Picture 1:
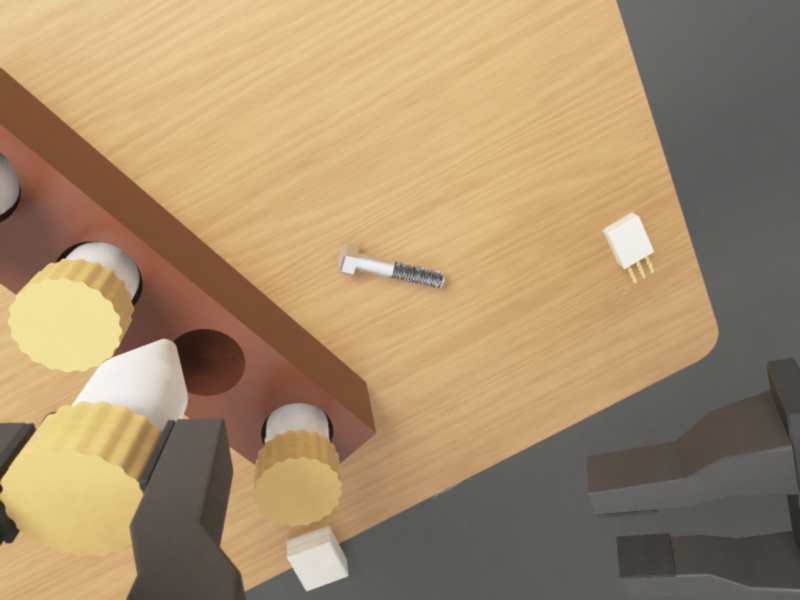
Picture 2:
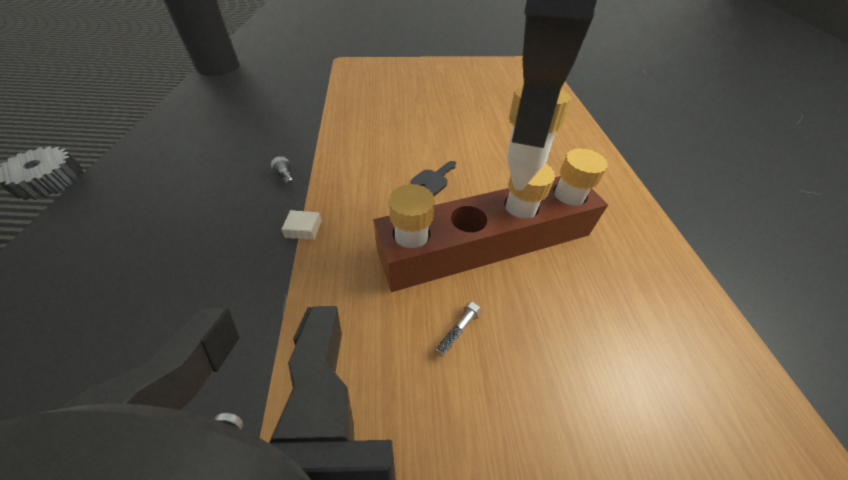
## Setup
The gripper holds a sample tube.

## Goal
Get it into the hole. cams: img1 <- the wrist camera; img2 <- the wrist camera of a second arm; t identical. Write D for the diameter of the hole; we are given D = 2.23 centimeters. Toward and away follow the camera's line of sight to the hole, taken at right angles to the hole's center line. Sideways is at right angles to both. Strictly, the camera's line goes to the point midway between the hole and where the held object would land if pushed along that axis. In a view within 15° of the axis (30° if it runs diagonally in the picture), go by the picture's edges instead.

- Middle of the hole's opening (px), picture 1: [205, 363]
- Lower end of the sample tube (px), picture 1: [166, 348]
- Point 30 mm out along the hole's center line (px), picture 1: [190, 425]
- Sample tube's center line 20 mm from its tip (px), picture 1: [135, 401]
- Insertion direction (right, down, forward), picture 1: [-0.15, -0.41, 0.90]
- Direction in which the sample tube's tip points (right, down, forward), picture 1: [-0.02, -0.46, 0.89]
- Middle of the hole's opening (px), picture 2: [469, 218]
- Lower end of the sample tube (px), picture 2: [518, 187]
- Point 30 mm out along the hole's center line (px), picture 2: [476, 180]
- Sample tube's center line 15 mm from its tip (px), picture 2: [525, 162]
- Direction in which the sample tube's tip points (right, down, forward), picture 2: [-0.03, 0.74, 0.67]
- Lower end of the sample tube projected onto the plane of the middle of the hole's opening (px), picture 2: [505, 226]
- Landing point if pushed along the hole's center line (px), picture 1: [186, 293]

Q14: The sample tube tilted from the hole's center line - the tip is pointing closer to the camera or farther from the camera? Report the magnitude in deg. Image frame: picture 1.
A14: 6° closer

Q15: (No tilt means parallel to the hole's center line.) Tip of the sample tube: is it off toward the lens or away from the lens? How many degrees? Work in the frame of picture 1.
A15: Toward the lens, 6°

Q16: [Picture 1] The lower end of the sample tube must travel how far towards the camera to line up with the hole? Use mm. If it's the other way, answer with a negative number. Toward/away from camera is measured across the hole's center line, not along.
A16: -19.7

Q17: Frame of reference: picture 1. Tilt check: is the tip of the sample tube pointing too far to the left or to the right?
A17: right

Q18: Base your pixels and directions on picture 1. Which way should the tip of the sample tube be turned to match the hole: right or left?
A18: Left
